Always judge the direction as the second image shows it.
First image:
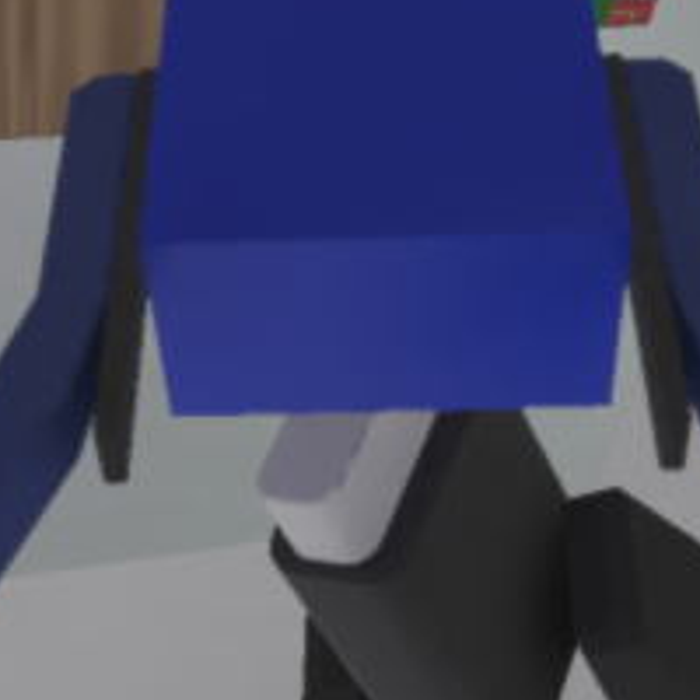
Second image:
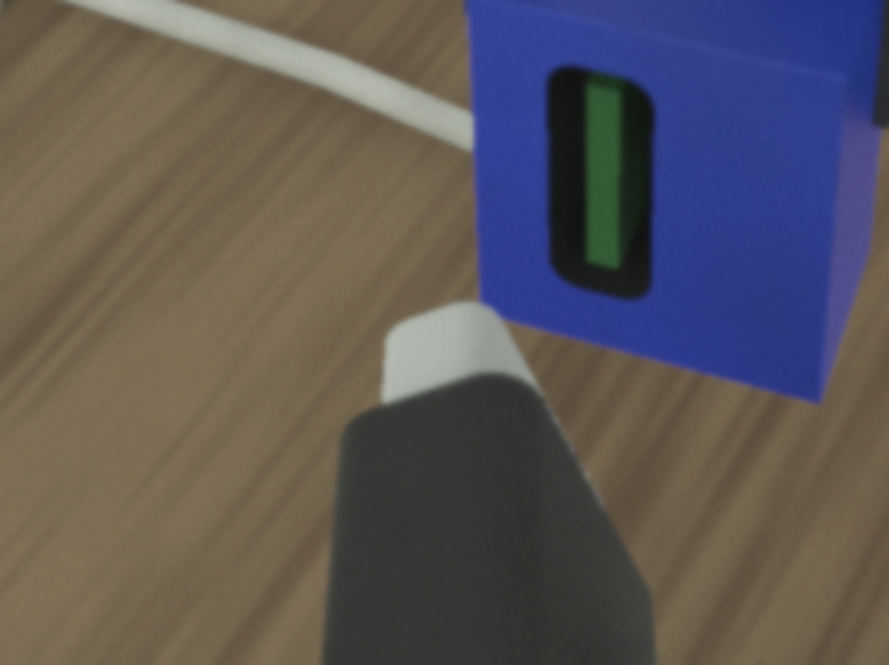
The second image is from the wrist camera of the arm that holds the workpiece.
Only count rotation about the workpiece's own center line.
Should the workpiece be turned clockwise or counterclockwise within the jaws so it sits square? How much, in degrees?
clockwise, 23 degrees
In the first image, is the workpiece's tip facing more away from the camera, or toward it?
toward
